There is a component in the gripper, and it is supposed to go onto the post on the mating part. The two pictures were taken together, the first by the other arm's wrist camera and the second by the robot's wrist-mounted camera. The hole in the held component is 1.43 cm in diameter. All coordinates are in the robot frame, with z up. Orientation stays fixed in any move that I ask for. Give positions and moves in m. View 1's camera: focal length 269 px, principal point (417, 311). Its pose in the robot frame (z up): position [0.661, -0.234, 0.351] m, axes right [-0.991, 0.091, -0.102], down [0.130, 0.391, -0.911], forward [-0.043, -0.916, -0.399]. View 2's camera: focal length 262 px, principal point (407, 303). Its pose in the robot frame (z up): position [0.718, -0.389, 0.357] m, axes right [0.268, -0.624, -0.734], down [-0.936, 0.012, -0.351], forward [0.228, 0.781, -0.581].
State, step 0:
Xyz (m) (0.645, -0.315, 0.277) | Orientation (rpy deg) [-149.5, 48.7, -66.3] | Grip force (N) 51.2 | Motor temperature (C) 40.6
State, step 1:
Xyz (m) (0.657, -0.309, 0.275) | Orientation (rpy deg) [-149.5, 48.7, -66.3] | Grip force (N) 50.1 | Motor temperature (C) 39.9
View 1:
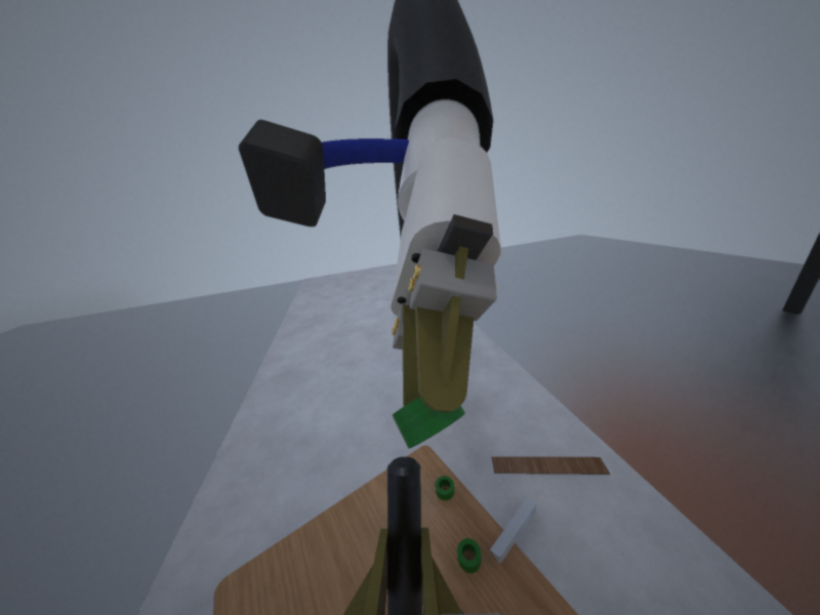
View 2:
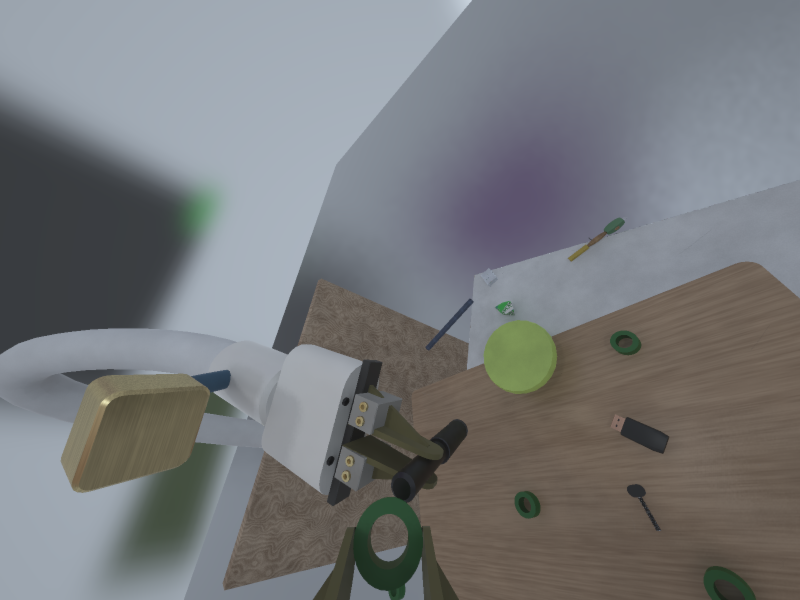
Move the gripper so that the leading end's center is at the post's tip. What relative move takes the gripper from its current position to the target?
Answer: (0.013, 0.006, -0.006)
